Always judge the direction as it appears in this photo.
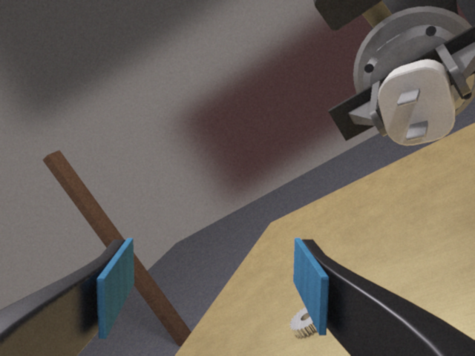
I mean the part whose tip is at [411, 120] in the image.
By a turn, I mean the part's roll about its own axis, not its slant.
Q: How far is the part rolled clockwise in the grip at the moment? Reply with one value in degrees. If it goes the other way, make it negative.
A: 14
